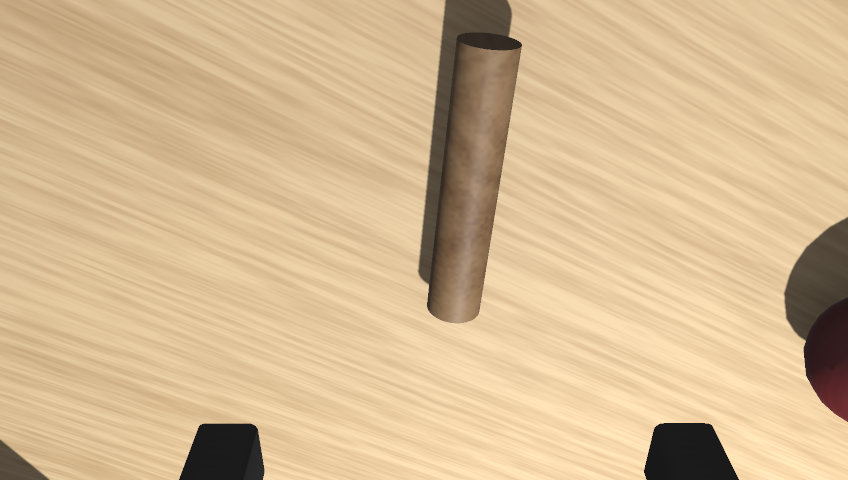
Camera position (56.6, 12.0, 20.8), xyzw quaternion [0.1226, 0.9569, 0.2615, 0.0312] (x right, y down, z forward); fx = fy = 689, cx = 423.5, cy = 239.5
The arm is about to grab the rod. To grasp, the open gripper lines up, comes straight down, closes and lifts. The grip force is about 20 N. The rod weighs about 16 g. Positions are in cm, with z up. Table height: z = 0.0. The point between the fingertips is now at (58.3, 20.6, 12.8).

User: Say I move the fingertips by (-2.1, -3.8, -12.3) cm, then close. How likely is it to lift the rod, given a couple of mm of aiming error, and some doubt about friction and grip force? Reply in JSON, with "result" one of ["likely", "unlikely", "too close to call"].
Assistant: {"result": "too close to call"}

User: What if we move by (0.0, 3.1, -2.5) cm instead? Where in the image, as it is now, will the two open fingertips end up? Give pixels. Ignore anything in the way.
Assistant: (337, 458) and (628, 458)

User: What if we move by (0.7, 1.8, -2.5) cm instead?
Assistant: (285, 420) and (589, 420)

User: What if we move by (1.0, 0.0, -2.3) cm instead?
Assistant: (235, 369) and (562, 369)

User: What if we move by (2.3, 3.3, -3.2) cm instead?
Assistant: (247, 459) and (521, 459)
